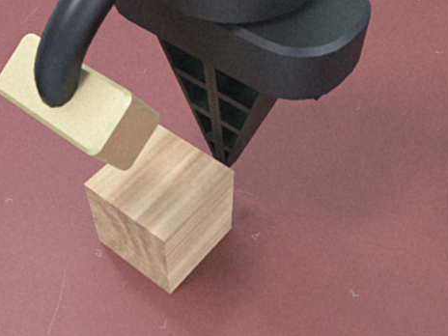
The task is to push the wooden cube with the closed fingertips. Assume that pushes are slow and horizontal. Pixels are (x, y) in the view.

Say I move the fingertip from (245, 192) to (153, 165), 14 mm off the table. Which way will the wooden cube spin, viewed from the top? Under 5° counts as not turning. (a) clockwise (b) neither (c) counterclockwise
c
